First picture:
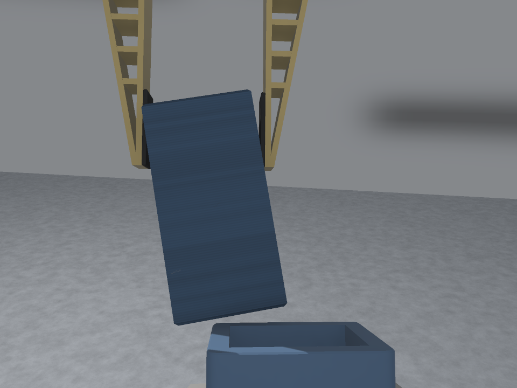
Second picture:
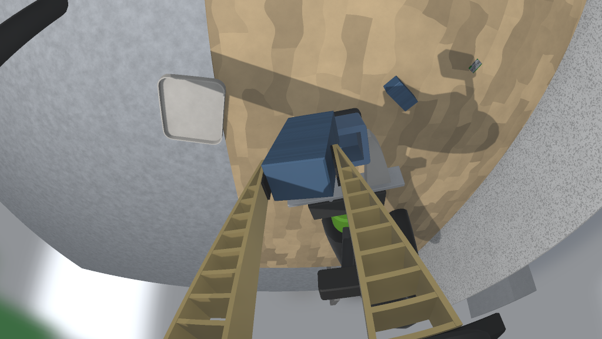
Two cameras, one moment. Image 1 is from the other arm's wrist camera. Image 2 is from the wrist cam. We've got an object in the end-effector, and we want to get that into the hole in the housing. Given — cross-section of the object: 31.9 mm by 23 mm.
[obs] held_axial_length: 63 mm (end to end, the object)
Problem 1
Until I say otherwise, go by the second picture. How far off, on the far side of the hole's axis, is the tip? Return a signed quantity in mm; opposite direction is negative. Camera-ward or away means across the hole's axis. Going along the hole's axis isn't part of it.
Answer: -21.9
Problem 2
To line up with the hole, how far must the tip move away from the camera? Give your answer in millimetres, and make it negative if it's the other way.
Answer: +21.9
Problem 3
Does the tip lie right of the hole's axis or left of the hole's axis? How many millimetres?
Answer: 16.1 mm left
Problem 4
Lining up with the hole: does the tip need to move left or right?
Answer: right
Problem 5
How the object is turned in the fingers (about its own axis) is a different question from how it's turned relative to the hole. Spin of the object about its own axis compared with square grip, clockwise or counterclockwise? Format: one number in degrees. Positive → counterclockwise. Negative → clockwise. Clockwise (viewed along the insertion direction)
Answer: 0
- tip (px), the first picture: [231, 309]
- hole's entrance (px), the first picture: [293, 334]
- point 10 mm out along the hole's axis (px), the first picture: [293, 295]
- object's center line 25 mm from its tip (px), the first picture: [218, 228]
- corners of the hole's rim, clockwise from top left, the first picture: [229, 325], [345, 324], [369, 345], [228, 347]
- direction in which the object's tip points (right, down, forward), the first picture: [0.17, 0.98, -0.08]
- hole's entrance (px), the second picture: [341, 150]
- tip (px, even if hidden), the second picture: [314, 128]
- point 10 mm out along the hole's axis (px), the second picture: [342, 156]
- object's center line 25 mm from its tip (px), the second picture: [308, 145]
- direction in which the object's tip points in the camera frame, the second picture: [0.17, -0.54, 0.82]
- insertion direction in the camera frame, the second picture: [0.01, -0.53, 0.85]
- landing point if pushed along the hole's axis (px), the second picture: [314, 127]
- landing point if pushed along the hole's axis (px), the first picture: [231, 318]
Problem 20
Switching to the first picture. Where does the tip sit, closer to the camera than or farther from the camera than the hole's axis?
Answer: farther
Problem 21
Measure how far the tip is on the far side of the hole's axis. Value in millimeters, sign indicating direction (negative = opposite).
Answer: +21.2
